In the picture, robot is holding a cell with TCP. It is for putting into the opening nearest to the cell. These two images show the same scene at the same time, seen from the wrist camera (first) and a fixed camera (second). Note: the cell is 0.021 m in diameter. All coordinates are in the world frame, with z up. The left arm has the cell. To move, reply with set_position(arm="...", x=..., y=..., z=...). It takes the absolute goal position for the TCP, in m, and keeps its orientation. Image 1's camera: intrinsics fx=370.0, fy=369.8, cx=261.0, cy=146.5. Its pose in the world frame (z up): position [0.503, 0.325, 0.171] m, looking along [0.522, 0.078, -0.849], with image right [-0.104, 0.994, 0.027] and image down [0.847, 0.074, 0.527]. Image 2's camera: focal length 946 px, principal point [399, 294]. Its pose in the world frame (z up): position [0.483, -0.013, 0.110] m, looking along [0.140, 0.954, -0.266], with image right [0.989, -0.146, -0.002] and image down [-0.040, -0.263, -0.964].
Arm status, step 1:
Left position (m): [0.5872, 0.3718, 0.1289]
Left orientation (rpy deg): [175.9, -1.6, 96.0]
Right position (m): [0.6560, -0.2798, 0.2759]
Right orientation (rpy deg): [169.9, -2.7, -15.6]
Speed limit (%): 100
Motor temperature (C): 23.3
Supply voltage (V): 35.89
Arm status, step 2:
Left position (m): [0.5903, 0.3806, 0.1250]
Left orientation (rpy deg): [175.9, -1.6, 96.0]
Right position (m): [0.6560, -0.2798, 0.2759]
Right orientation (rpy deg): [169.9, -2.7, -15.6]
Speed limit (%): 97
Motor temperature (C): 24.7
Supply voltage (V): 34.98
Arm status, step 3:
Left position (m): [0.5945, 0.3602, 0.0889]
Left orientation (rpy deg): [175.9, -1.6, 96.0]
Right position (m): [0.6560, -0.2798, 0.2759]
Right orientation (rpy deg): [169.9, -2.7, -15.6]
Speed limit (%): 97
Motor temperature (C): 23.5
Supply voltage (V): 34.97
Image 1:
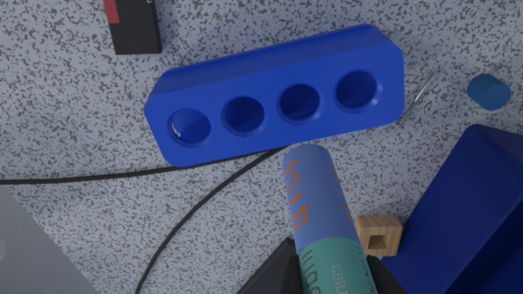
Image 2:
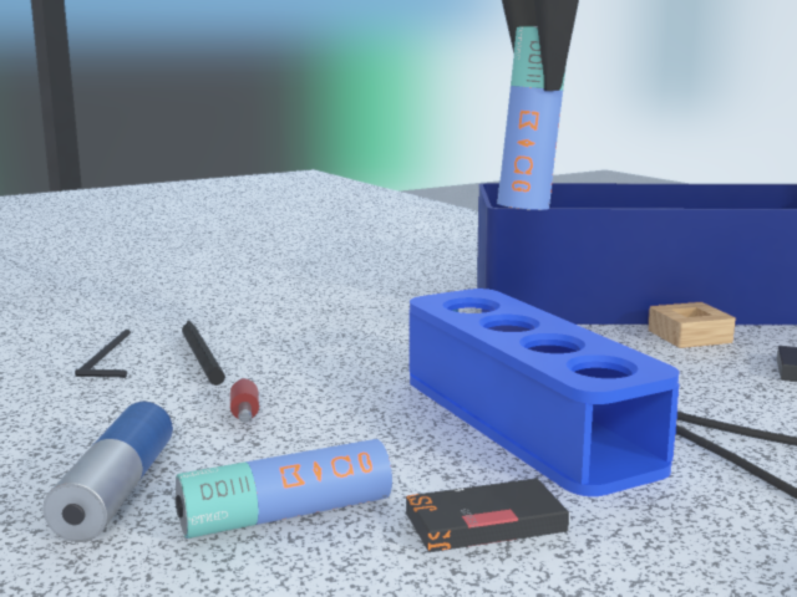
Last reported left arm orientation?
[175.9, -1.6, 96.0]
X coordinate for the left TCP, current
0.5945
